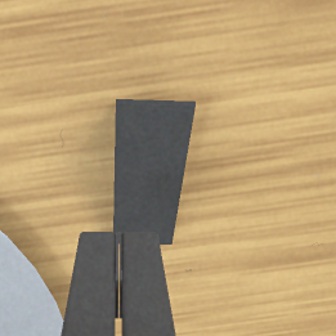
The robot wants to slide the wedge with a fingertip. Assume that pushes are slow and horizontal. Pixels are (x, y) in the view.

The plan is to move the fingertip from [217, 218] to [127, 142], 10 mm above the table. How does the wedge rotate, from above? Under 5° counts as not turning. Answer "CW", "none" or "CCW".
CW
